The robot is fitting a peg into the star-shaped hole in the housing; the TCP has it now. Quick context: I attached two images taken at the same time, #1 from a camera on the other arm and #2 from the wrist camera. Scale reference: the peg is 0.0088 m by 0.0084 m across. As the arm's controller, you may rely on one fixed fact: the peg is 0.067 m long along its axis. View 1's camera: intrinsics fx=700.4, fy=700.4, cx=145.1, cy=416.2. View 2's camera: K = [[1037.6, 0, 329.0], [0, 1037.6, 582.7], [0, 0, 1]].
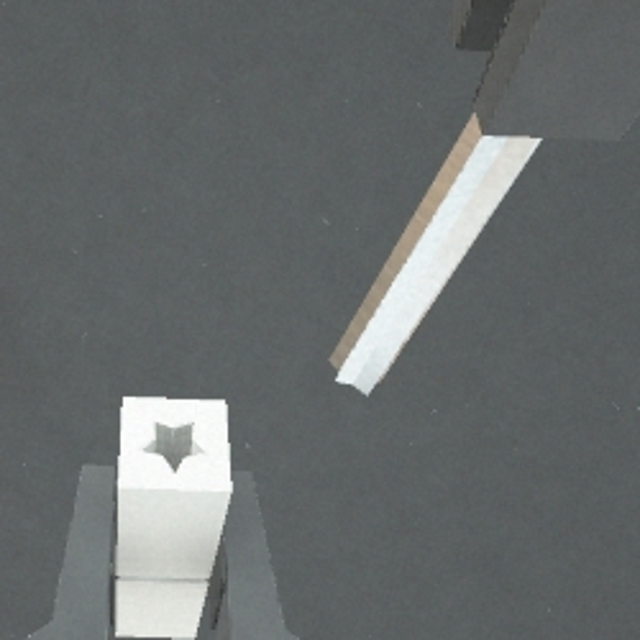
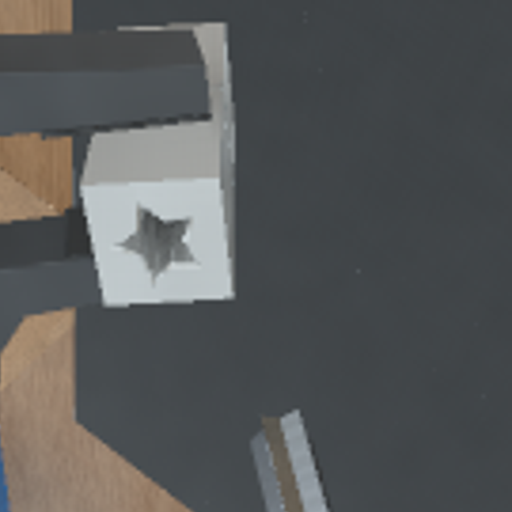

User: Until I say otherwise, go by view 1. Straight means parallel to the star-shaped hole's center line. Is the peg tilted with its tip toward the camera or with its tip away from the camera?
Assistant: It's tilted 13° with its tip toward the camera.
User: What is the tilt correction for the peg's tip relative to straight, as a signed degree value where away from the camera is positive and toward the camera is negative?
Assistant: +13°
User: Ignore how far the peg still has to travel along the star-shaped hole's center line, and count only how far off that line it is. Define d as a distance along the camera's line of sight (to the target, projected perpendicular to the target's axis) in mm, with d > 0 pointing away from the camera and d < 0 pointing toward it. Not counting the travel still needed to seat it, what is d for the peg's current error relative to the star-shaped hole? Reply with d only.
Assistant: 21
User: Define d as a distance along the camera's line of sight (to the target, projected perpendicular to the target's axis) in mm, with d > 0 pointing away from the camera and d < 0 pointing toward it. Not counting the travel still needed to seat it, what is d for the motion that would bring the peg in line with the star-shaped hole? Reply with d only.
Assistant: -21
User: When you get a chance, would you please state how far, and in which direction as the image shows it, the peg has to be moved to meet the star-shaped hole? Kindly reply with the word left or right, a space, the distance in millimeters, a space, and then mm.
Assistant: left 23 mm
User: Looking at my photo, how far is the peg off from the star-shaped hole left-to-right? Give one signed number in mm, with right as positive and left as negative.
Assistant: +23 mm
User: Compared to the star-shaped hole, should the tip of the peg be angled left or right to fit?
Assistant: Right.
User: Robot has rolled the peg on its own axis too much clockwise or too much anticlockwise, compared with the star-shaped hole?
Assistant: anticlockwise
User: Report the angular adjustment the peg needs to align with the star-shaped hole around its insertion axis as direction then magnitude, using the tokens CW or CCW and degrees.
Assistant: CW 17
